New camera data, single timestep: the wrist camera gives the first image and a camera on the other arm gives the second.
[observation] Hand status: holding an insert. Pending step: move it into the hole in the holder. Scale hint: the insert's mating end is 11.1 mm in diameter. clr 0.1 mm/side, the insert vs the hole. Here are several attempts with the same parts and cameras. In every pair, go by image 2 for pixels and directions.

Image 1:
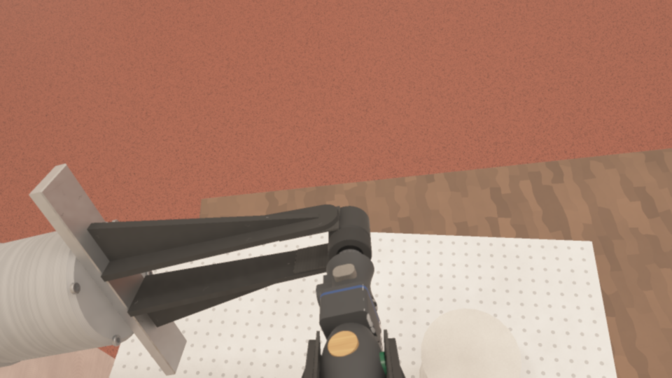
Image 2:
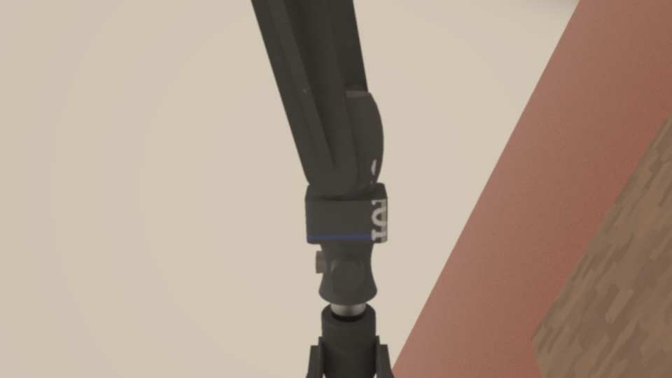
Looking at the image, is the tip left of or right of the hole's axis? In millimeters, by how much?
0 mm

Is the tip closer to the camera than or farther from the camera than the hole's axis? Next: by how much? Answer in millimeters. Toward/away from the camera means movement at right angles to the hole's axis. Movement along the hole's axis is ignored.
0 mm
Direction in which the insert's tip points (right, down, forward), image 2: [0.02, 0.95, 0.32]

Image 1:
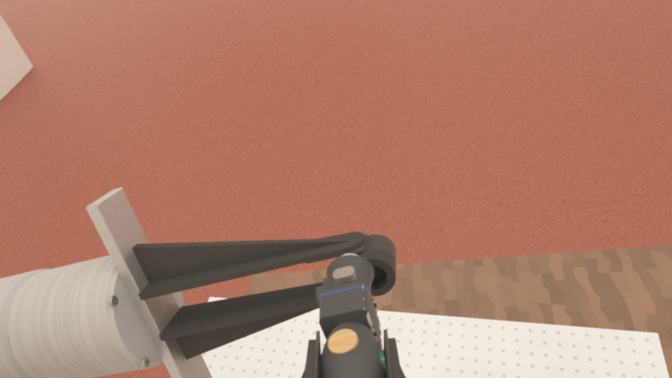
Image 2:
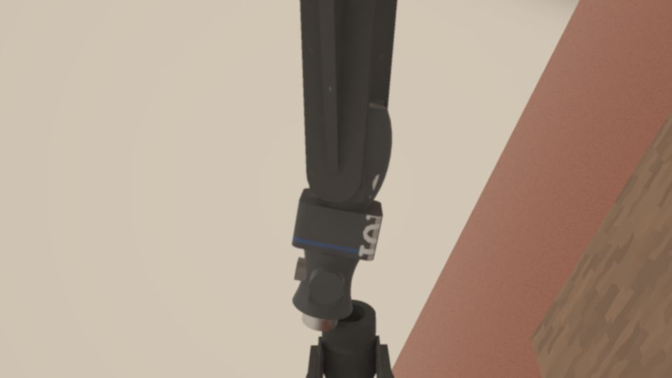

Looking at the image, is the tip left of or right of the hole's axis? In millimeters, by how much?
9 mm left

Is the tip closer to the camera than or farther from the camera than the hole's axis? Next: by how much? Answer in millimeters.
7 mm closer
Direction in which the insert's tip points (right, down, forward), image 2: [-0.18, 0.95, 0.26]

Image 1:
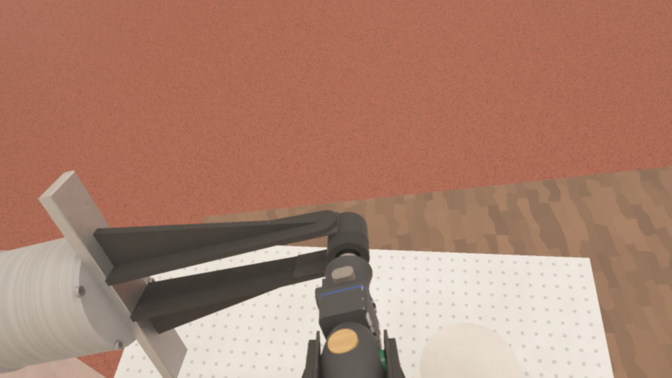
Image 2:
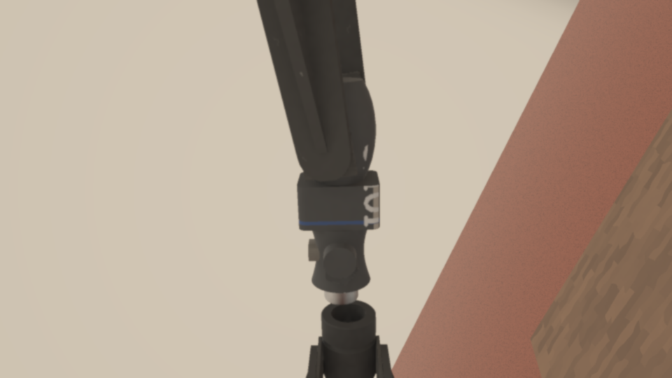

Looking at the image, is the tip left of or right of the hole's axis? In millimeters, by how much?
2 mm left

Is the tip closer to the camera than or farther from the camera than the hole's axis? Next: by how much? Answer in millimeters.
1 mm farther
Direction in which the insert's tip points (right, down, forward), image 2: [0.03, 0.95, 0.30]

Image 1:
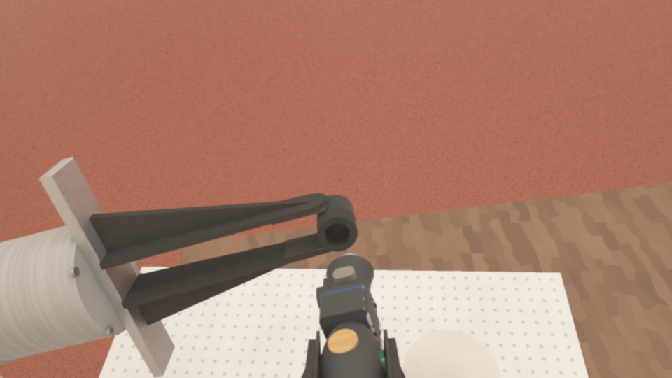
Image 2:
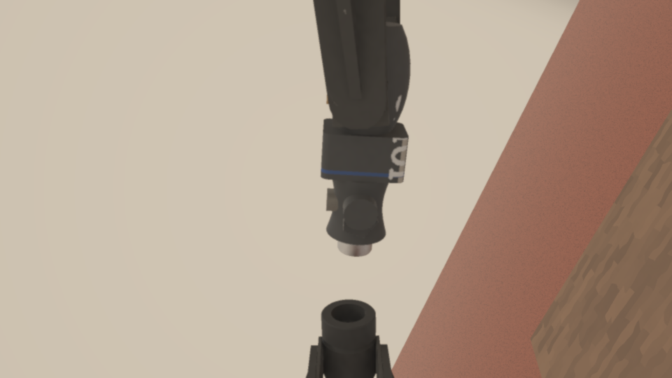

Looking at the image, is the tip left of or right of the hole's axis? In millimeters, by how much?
2 mm right

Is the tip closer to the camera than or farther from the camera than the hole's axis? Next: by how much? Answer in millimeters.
4 mm farther
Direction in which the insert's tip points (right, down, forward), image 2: [-0.06, 0.92, 0.39]

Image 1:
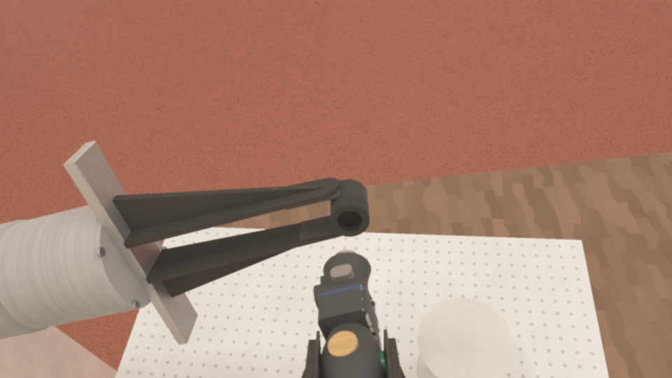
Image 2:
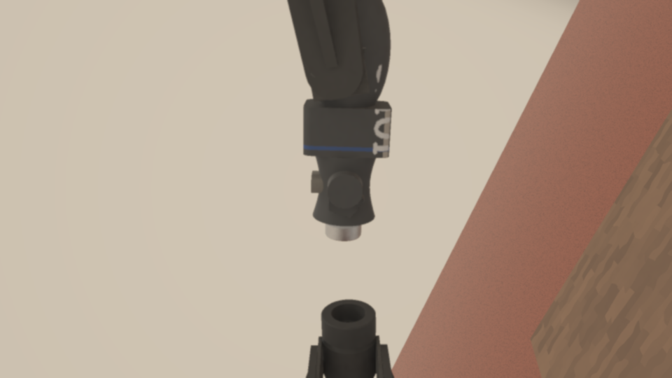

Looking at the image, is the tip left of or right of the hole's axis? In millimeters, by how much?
1 mm left

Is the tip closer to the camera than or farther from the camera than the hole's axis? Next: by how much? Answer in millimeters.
1 mm closer
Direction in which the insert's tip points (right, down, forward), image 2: [-0.03, 0.95, 0.30]
